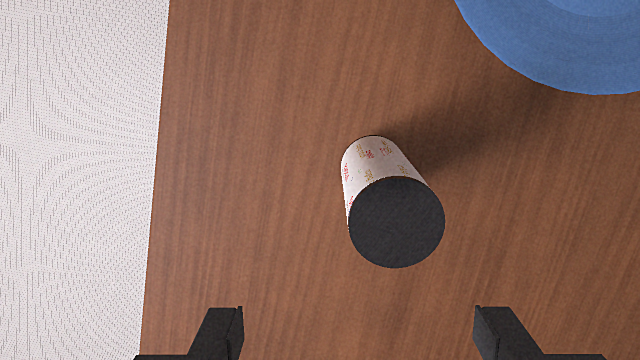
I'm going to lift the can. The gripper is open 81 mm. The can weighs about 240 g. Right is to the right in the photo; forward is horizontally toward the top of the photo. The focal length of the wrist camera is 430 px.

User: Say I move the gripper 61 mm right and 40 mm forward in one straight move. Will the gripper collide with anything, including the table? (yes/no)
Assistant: no

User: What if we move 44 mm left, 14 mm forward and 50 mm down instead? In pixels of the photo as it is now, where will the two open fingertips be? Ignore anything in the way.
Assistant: (166, 229) and (342, 228)

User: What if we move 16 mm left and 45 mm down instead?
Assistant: (226, 262) and (404, 261)

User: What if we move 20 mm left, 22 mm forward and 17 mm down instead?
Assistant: (196, 246) and (410, 244)
